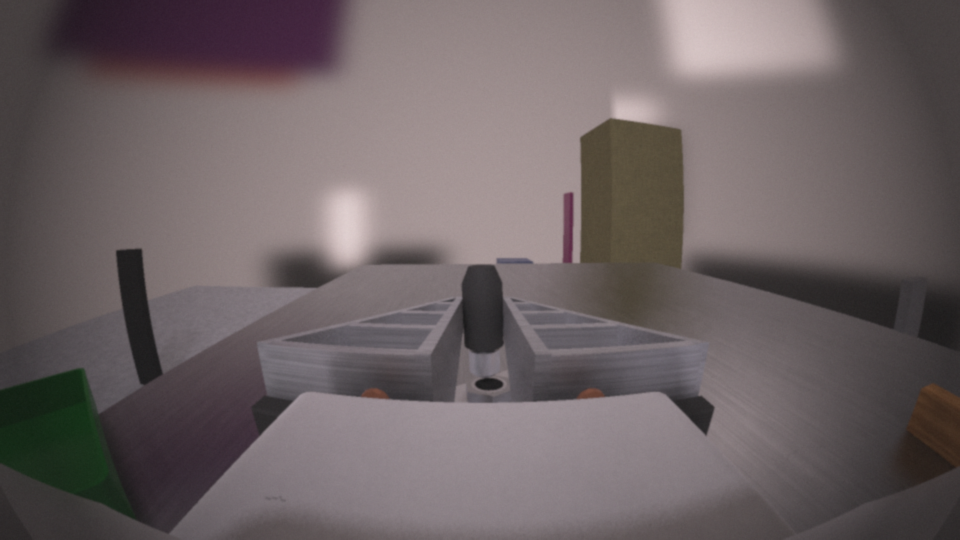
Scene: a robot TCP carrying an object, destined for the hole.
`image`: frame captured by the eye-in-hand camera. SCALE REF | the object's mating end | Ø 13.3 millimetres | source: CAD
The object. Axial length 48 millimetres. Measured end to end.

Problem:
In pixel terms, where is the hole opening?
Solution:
(489, 384)
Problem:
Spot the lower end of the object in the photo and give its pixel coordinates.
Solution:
(485, 373)
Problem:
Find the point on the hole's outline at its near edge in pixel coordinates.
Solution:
(489, 390)
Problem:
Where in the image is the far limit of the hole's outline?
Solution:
(489, 377)
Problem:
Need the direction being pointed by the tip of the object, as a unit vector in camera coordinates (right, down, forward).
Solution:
[0.03, 0.99, 0.12]
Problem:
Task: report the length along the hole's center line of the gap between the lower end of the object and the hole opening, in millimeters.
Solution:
10.4
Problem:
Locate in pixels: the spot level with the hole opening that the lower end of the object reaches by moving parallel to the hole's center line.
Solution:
(484, 393)
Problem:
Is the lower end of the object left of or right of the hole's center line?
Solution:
Left
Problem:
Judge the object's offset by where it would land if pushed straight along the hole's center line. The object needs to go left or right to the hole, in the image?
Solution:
Right
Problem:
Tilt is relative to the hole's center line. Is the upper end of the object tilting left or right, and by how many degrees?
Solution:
Left, 2 degrees
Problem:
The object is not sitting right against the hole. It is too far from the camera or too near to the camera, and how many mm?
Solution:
Too near to the camera, by 9.9 mm.
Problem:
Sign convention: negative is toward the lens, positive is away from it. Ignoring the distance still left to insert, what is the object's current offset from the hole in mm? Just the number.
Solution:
-9.9
